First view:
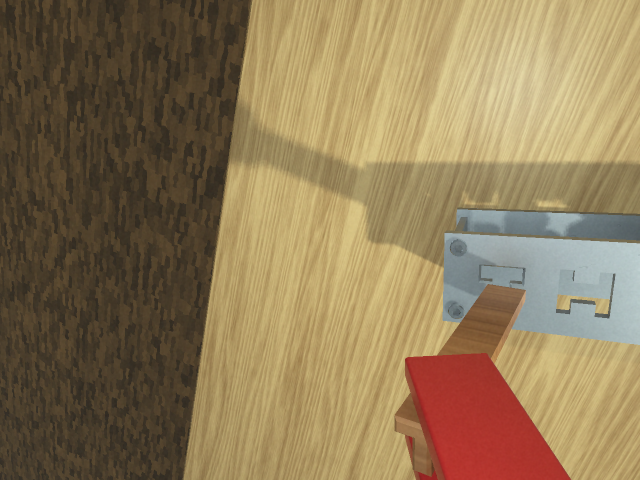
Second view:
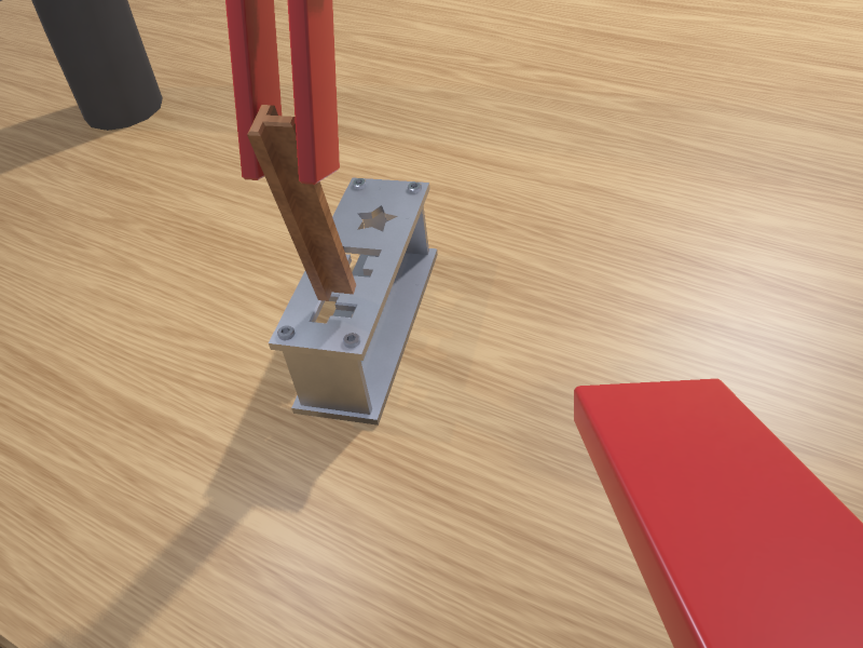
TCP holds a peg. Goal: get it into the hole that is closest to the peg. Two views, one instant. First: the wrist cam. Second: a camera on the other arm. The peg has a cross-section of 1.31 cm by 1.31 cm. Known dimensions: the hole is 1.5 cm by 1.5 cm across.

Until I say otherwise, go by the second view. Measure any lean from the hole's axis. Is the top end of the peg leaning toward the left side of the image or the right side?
Left side
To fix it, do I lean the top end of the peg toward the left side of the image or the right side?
Right side
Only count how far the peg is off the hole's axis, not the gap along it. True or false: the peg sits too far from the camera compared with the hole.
True
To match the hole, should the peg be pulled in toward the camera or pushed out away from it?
Pulled in
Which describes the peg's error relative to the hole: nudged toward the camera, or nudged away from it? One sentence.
It's nudged away from the camera.
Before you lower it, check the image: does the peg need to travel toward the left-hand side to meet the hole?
Yes
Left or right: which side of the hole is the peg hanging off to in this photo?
right
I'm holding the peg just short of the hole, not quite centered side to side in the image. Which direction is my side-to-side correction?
Leftward.
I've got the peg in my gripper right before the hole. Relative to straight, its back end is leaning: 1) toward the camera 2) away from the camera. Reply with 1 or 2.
1
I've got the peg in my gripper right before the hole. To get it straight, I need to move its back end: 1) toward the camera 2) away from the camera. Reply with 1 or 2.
2
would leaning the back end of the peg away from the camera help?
yes
